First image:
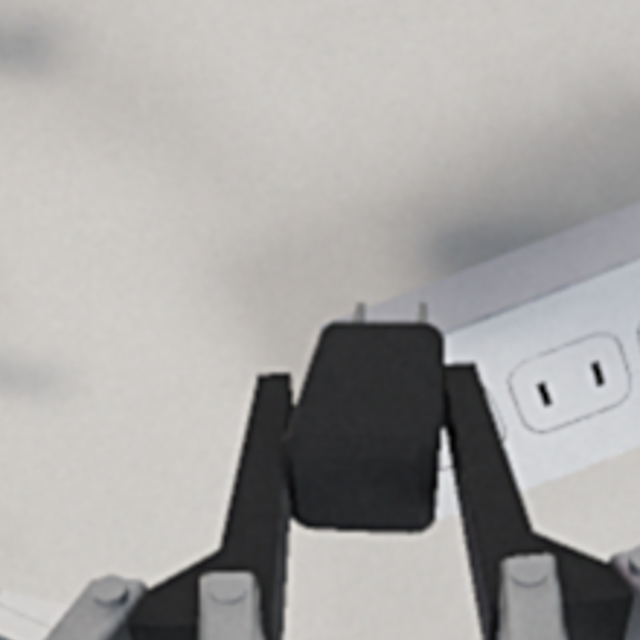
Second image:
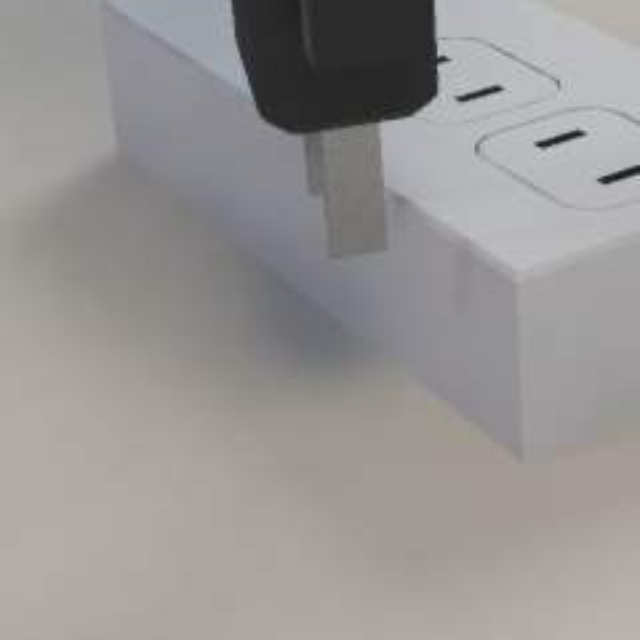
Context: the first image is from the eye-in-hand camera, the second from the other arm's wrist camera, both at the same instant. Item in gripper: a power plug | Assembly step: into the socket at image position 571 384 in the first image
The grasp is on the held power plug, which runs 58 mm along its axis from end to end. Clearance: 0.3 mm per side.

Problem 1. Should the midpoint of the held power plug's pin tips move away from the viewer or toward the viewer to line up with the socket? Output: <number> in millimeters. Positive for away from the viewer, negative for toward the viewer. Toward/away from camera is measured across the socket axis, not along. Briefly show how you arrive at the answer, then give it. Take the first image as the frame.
The first image: tip at [392, 315], socket at [571, 384]
The second image: tip at [347, 221], socket at [452, 78]
Let g be the gap along the axis, d the offset away from the first image's camera, and s the offset to the right in the first image
s ≈ -32.4 mm
In the first image it looks -27.0 mm out along the axis: 0.6 g + 0.79 d + 0.11 s = -27.0
In the second image it looks -15.3 mm out along the axis: 0.92 g + 0.17 d + 0.34 s = -15.3
Solving: g = 1.0 mm, d = -30.4 mm
Answer: 30.4
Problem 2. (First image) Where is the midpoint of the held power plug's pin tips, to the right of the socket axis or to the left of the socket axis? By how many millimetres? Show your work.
Tip at [392, 315], socket at [571, 384]
Gap along the axis ≈ 1.2 mm
Pushed straight in, it lands at [392, 312]
Its miss has a component of 152.5 px to the left
Scale that way ≈ 4.7 px/mm
Offset = 152.5 / 4.7 = 32.4 mm
Answer: 32.4 mm left
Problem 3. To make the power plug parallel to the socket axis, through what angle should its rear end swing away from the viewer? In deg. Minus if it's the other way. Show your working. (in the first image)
Tip at [392, 315]
50 mm back along its center line: [363, 464]
If it were straight, that would be at [411, 470]
The difference has a component of 16.4 px toward the viewer
At about 5.04 px/mm, that's 16.4 / 5.04 = 3.3 mm
Its rear end leans asin(3.3 / 50) = 4° that way, so its tip points away from the viewer
Answer: 4
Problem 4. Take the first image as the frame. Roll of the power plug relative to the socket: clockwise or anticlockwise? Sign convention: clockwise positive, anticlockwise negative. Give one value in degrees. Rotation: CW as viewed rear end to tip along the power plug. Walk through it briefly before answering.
Across its tip, its midline runs from [358, 315] to [427, 316]
Matched to the socket, that would run from [360, 325] to [424, 305]
So it's rolled about 20° clockwise
Answer: 20
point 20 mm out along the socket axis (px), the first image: [593, 437]
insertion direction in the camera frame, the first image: [-0.03, -0.40, 0.91]
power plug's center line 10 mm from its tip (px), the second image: [341, 146]
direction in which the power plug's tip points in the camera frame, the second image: [0.04, 0.81, 0.59]
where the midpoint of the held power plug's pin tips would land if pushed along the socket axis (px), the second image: [348, 230]
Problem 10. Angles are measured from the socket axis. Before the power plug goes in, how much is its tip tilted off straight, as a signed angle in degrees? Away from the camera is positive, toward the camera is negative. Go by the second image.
+9°
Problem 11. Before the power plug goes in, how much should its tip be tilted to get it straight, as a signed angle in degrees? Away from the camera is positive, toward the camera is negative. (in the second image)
-9°
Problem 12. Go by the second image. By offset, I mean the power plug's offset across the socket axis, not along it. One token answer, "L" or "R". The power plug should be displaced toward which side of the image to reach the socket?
R
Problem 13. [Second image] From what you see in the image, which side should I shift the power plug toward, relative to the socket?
The right
